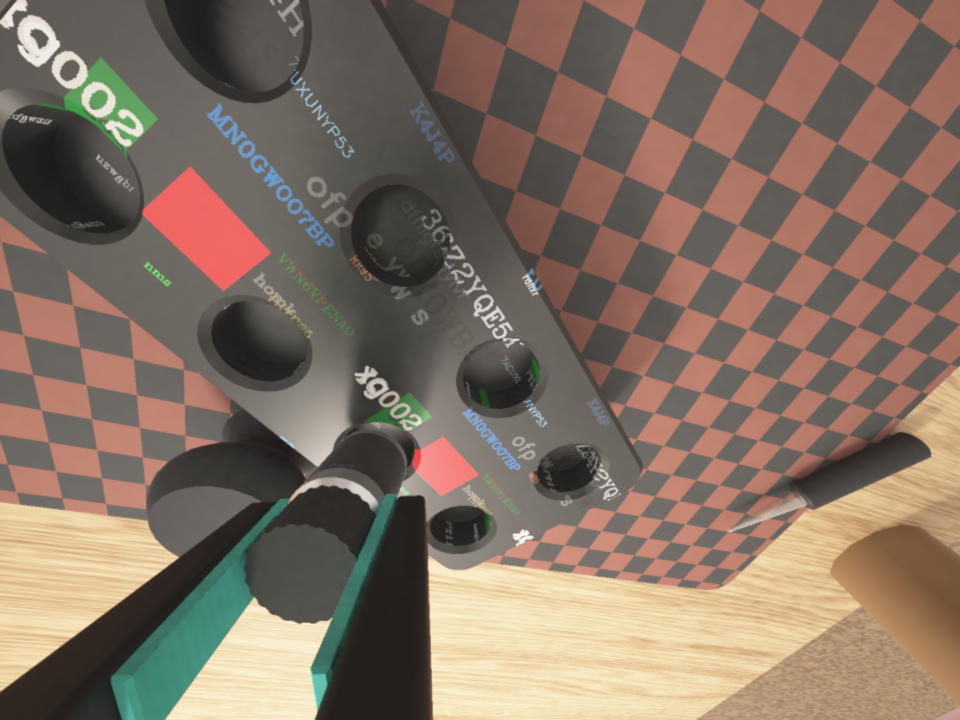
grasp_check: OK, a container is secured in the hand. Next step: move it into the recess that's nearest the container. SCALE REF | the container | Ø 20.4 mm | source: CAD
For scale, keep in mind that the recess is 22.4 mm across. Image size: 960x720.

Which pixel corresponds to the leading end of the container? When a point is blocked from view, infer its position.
(372, 460)
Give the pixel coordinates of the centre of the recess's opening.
(377, 455)
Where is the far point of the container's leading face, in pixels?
(365, 485)
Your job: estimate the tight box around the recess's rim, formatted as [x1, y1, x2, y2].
[339, 426, 414, 482]
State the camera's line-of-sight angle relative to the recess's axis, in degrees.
42.8
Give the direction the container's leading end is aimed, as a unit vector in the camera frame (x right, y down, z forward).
[-0.01, -0.19, 0.98]
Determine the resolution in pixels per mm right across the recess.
3.3
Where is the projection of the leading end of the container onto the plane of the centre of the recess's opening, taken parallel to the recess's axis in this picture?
(375, 446)
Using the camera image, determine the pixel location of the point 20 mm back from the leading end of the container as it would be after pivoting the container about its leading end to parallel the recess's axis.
(358, 520)
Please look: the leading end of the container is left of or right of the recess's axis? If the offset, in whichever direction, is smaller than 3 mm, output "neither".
neither
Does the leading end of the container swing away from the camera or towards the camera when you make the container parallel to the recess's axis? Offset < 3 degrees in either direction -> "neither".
Towards
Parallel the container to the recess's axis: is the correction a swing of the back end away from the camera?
Yes
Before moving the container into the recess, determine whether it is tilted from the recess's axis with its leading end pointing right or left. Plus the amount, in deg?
9.2 degrees right
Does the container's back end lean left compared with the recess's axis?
Yes
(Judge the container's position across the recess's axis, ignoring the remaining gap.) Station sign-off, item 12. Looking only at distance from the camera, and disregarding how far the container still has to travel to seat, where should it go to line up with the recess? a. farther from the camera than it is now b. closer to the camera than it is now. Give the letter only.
a
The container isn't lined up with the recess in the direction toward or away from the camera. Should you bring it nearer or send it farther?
Farther
